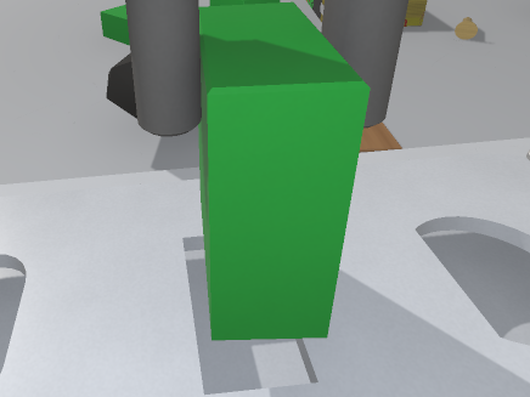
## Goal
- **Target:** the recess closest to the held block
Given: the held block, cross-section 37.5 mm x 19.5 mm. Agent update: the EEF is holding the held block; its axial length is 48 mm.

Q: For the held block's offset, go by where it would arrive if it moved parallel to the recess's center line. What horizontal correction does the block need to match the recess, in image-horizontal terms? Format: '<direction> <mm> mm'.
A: left 2 mm
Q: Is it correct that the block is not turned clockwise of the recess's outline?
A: No
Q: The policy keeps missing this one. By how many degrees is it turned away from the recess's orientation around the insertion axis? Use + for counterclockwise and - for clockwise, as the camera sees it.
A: -5°
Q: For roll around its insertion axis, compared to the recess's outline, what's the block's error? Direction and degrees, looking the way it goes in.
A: Clockwise 5°
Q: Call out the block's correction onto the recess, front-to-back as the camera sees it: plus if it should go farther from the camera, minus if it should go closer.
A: -1 mm
